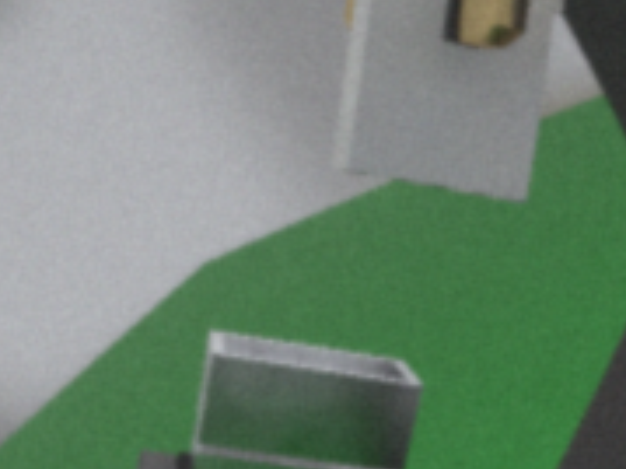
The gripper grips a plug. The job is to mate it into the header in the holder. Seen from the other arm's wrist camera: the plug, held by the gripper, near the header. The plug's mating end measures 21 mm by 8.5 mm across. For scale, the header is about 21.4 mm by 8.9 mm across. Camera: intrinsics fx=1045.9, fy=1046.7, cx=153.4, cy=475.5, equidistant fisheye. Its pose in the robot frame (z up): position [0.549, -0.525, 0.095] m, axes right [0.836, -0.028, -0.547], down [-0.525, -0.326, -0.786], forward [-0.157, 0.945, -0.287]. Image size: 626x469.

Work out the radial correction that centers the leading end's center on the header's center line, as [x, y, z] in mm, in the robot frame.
[-7.1, 1.0, 6.2]
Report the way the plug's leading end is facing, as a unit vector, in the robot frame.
[-0.64, 0.02, -0.76]
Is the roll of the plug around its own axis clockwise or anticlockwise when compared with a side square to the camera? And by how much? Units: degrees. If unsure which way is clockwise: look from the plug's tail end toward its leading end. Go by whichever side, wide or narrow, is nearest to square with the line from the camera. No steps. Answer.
16.5° anticlockwise
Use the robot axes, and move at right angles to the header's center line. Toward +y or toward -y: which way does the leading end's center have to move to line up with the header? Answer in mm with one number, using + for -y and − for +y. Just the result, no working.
-1
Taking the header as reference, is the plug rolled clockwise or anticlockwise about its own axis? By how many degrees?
2.9° anticlockwise
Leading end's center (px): [427, 184]
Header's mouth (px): [313, 357]
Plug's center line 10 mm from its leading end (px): [440, 98]
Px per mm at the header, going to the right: 8.5
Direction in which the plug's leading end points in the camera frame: [-0.12, 0.93, 0.34]
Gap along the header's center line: 22 mm
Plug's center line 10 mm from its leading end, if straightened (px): [442, 98]
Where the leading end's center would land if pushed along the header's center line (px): [391, 370]
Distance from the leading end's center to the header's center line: 9 mm
